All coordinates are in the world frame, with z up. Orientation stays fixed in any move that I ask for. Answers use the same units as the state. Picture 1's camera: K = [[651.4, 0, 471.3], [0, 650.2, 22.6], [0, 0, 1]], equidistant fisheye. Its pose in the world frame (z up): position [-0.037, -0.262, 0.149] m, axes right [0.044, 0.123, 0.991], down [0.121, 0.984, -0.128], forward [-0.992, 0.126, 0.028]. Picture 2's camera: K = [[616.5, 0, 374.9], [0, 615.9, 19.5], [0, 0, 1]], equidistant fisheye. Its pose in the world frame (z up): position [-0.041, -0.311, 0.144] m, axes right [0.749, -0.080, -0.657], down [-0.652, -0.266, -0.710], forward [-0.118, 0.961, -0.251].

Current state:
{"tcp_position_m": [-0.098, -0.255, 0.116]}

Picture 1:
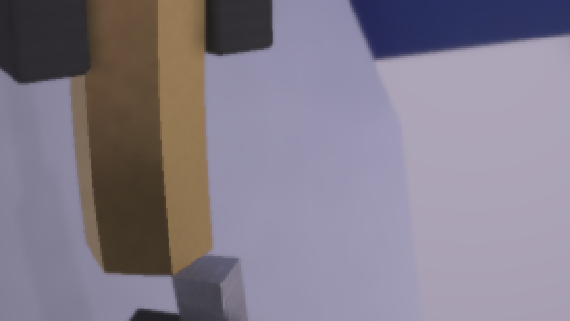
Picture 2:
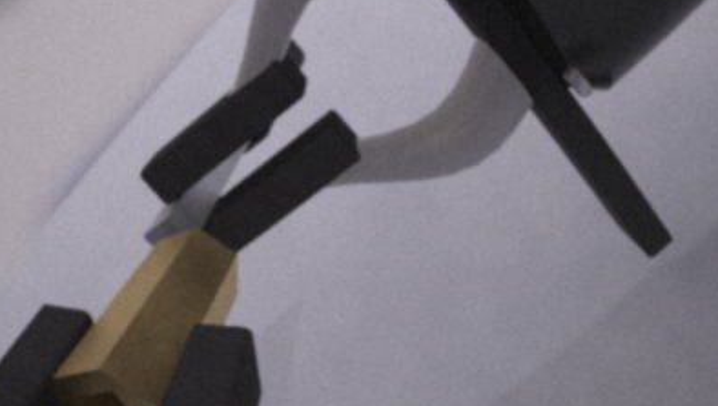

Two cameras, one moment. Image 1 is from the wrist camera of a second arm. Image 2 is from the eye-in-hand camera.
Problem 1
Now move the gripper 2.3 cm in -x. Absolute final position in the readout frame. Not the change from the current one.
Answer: [-0.121, -0.255, 0.116]
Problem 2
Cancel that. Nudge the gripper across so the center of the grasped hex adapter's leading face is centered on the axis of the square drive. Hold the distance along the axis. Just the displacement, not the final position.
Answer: [-0.003, 0.001, 0.006]
